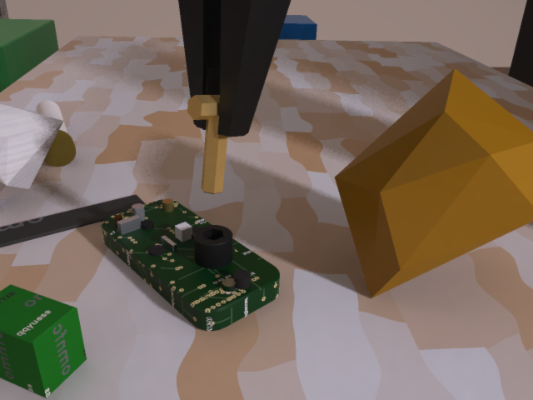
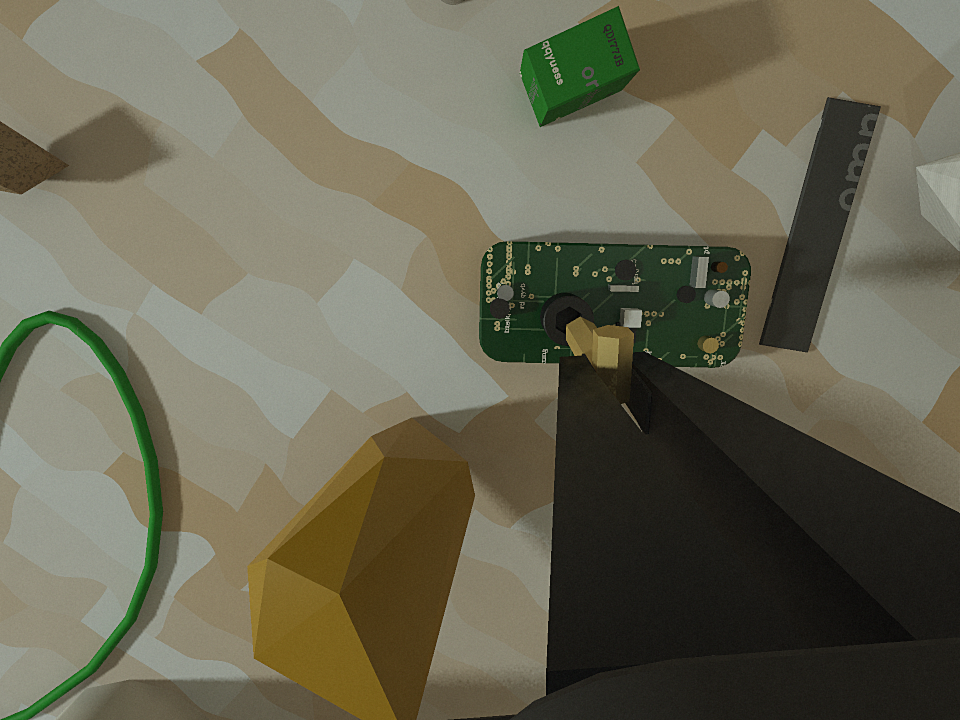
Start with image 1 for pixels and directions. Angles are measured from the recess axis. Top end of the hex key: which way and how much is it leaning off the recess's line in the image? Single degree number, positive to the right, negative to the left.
6°

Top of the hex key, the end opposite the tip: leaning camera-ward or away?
Away

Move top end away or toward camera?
toward
